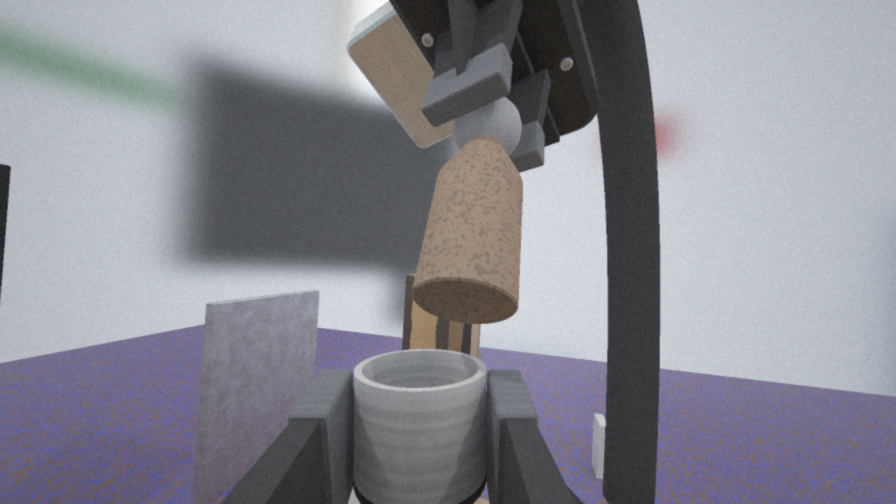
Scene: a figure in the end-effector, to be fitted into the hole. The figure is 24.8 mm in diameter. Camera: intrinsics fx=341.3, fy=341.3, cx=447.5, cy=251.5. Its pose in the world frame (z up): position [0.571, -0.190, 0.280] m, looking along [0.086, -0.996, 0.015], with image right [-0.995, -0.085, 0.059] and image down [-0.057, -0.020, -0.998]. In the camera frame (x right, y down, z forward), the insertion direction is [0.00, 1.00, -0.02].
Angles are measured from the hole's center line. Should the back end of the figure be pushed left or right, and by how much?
Left, 9°
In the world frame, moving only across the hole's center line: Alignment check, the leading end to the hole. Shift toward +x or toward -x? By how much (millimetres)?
9.7 mm +x
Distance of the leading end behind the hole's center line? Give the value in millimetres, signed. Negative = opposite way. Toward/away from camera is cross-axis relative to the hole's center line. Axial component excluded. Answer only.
0.7
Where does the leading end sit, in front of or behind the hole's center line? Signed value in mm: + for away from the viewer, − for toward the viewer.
0.7
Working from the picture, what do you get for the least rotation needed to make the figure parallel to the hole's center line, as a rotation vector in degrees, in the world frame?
[-31, 6, 2]
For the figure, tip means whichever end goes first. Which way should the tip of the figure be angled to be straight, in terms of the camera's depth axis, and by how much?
Away from the camera, 31°
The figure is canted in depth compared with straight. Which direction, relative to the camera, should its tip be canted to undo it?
Away from the camera
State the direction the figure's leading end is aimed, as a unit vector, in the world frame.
[0.05, 0.52, -0.85]
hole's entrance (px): (421, 366)
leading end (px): (463, 304)
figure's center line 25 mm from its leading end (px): (475, 219)
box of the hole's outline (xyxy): [362, 350, 478, 387]
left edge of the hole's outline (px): (363, 366)
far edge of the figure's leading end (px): (457, 322)
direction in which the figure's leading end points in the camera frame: [-0.15, 0.84, -0.52]
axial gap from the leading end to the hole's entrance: 13.9 mm
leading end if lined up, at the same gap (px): (421, 305)
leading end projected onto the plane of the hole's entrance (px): (463, 365)
